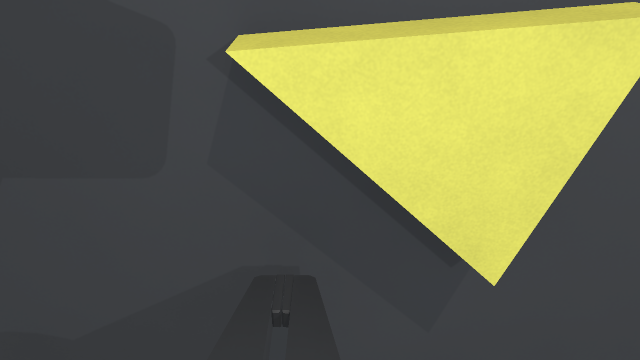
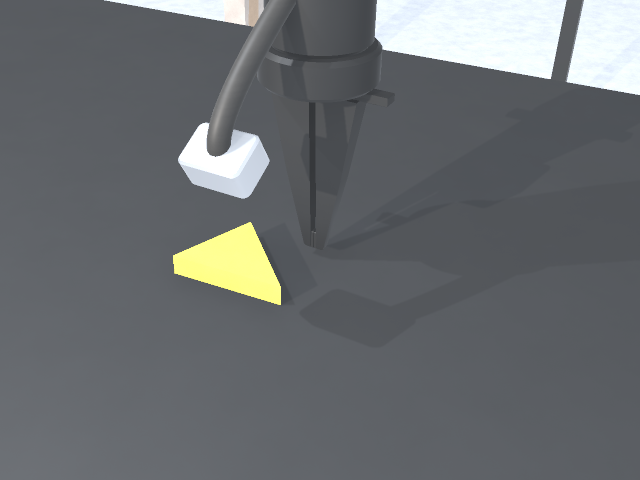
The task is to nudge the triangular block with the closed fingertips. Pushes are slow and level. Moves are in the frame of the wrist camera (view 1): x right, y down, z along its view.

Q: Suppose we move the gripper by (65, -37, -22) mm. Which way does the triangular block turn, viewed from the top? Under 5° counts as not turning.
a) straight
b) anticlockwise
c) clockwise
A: b
